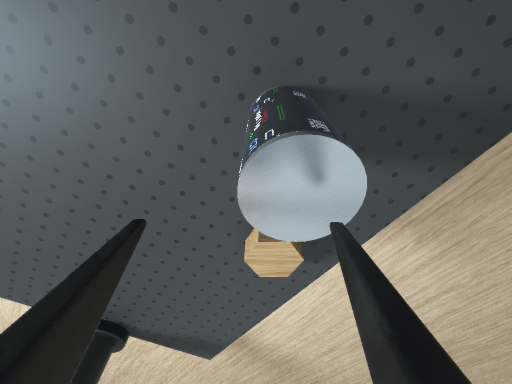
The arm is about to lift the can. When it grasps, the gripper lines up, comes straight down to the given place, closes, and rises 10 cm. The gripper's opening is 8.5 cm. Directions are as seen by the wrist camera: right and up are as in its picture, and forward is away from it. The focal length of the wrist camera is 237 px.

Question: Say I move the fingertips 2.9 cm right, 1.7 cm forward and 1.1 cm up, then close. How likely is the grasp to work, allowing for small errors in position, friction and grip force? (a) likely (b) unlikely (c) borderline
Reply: c

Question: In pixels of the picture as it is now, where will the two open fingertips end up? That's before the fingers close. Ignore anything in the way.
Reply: (214, 197) and (373, 200)

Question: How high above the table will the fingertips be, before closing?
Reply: 12.0 cm

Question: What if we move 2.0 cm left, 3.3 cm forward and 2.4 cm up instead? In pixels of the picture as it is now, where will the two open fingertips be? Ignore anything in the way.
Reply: (138, 175) and (279, 177)

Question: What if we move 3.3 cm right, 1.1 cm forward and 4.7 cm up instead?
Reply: (219, 126) and (387, 127)

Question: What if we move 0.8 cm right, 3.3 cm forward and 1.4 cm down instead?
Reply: (184, 238) and (326, 240)

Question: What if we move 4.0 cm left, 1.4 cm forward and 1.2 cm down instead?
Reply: (81, 241) and (244, 244)

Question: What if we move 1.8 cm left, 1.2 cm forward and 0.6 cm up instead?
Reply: (121, 208) and (286, 210)

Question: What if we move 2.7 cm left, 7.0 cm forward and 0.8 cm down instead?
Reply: (153, 220) and (265, 221)

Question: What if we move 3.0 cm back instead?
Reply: (104, 232) and (358, 237)
